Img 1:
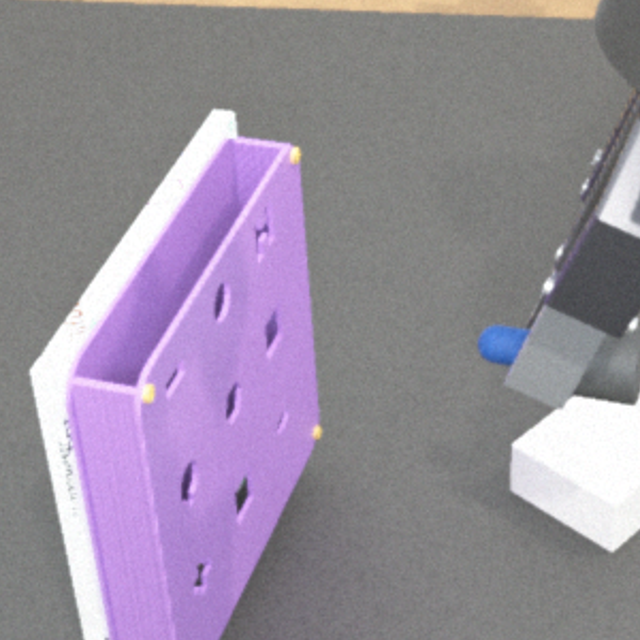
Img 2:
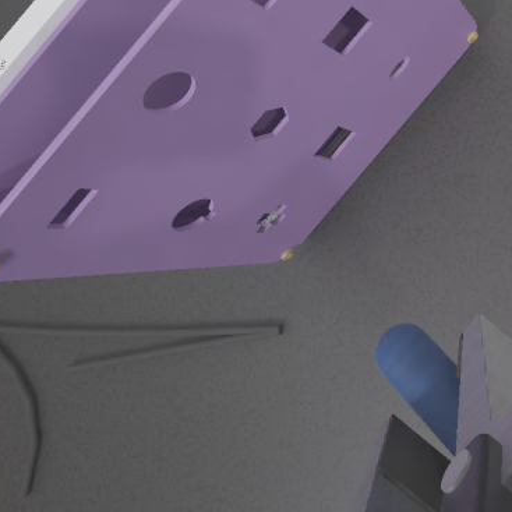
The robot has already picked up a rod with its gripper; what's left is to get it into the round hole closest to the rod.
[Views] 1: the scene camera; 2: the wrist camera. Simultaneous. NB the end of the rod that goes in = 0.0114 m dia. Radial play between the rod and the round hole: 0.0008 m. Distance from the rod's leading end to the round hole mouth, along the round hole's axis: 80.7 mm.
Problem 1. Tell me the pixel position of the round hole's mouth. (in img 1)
(222, 301)

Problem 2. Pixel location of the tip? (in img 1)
(478, 341)

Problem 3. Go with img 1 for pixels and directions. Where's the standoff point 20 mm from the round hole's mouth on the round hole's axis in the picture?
(283, 311)

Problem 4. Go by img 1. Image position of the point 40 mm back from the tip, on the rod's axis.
(613, 363)

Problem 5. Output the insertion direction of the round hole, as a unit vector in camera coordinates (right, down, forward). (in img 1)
[-0.95, -0.15, 0.28]

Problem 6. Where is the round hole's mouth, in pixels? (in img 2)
(170, 93)

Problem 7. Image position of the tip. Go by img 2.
(385, 332)

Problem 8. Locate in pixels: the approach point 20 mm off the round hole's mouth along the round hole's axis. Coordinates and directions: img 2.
(216, 144)

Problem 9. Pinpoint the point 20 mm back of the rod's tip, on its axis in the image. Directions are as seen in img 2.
(454, 408)

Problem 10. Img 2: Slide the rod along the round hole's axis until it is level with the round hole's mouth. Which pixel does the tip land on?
(168, 91)

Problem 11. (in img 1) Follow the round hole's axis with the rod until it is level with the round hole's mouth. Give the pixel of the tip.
(222, 299)

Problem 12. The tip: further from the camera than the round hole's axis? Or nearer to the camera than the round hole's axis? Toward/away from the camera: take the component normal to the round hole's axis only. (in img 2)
Nearer

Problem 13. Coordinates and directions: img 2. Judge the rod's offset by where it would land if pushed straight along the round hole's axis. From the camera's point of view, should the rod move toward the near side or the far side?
Toward the far side.
